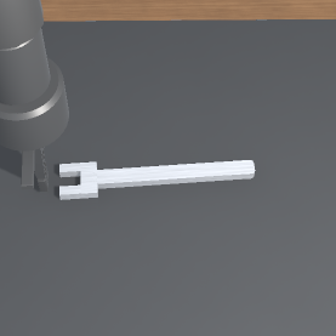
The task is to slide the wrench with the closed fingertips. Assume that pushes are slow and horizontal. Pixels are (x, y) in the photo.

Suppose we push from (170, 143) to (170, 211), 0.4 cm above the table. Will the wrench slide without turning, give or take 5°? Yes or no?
No
